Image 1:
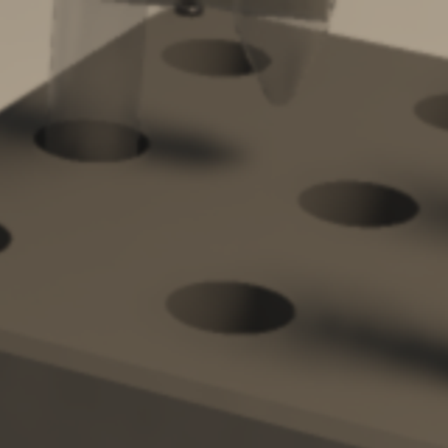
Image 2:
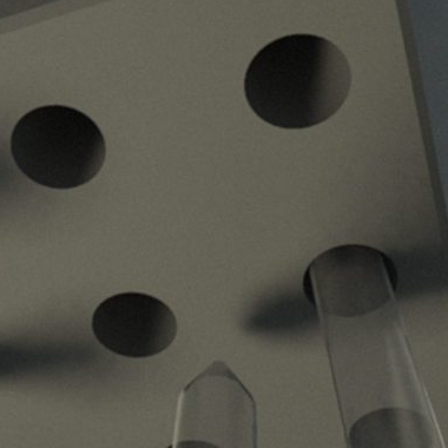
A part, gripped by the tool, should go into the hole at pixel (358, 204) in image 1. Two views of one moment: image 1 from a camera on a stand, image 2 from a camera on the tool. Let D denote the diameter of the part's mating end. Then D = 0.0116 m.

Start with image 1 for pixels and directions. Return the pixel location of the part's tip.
(279, 99)

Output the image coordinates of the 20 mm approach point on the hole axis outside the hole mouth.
(376, 45)

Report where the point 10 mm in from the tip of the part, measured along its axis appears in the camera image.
(281, 26)

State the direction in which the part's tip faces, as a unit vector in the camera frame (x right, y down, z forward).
[0.04, 0.75, 0.66]

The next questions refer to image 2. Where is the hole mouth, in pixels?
(134, 325)

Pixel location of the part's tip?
(219, 367)

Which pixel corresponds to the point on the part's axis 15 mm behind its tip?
(215, 428)

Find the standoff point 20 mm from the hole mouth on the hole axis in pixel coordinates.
(126, 414)

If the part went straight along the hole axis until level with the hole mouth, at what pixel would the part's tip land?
(217, 329)

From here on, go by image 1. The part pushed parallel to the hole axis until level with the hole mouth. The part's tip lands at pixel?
(273, 168)

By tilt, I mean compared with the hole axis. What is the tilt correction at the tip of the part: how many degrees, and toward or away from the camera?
9.5° toward the camera

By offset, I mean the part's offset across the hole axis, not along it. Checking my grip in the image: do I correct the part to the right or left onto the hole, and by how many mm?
Right, 11 mm

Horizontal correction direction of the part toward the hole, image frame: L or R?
R

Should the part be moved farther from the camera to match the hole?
No

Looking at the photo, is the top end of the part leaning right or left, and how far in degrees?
Left, 3.1°

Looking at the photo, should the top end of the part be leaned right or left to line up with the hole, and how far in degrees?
Right, 3.1°
